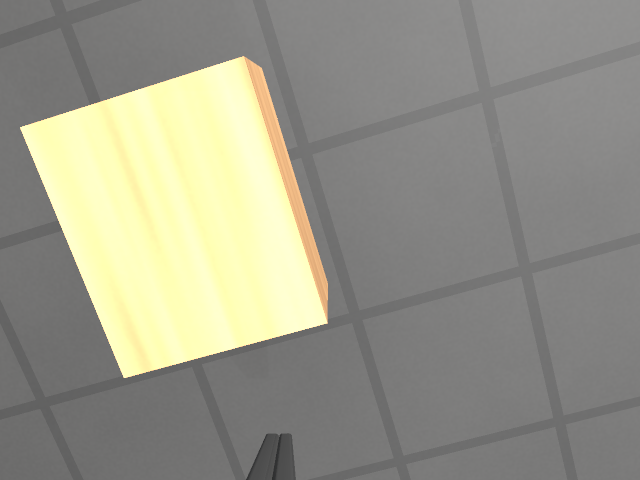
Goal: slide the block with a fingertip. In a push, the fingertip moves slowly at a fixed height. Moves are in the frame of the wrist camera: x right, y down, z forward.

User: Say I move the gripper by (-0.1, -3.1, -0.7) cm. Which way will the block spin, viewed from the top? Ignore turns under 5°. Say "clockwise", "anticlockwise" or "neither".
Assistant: anticlockwise
